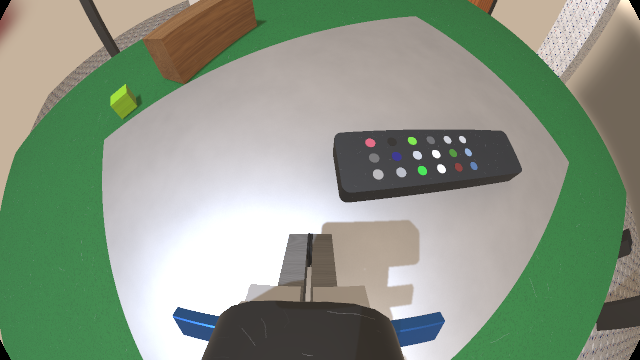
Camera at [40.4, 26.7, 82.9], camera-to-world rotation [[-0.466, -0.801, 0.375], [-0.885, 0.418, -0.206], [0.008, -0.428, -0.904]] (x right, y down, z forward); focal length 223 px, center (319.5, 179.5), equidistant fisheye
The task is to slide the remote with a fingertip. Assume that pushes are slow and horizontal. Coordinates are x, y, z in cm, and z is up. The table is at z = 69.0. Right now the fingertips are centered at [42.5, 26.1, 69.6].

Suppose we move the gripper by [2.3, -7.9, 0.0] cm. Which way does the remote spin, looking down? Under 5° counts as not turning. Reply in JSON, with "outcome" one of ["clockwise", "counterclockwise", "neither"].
{"outcome": "clockwise"}

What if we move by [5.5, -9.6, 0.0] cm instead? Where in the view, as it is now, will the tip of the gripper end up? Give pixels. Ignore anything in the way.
[386, 122]

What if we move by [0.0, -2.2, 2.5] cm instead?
[347, 214]
